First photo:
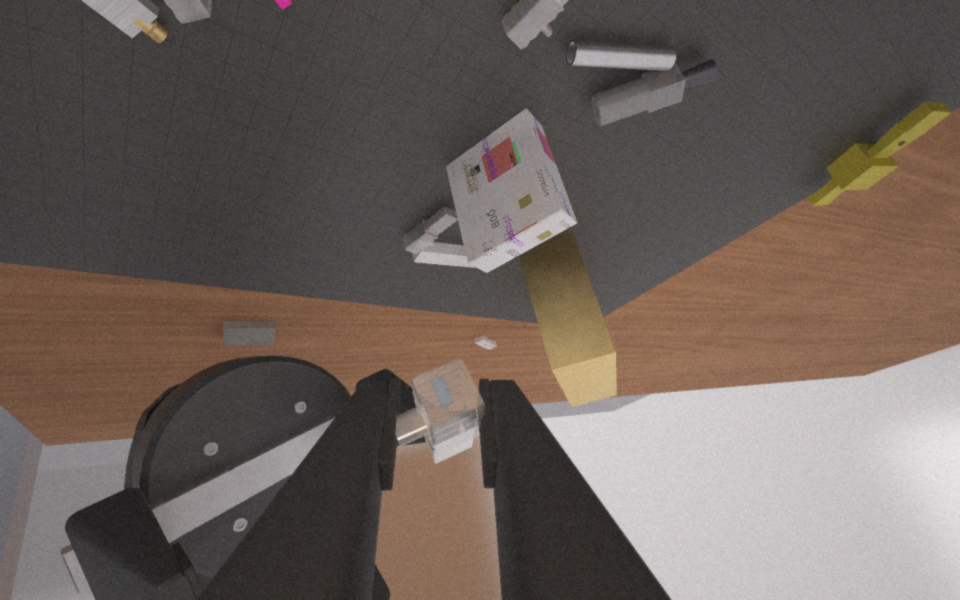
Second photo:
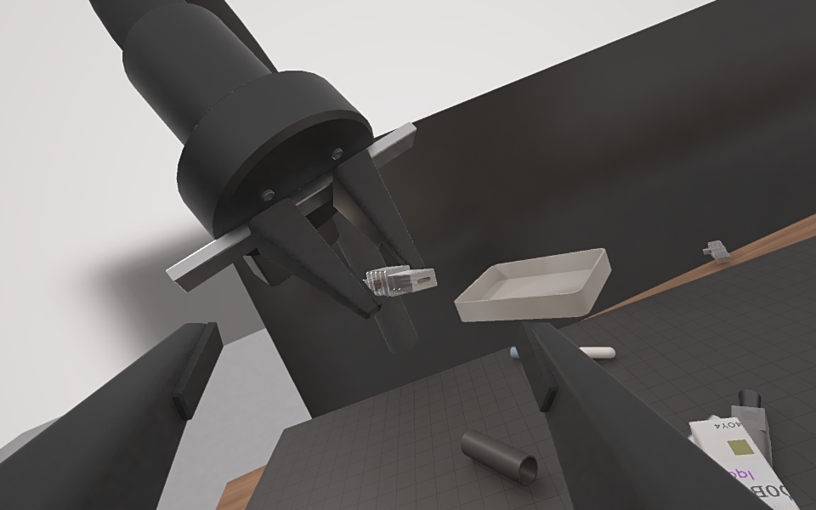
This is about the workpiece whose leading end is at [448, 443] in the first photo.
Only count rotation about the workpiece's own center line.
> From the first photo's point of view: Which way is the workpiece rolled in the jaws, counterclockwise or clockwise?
Counterclockwise

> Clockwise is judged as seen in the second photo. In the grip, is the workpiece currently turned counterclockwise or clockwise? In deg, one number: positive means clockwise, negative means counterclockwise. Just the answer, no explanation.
23.6

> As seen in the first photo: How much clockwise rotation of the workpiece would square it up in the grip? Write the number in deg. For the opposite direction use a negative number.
23.6

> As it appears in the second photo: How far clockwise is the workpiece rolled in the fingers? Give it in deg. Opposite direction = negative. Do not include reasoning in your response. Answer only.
23.6

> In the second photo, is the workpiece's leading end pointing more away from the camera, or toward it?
Toward
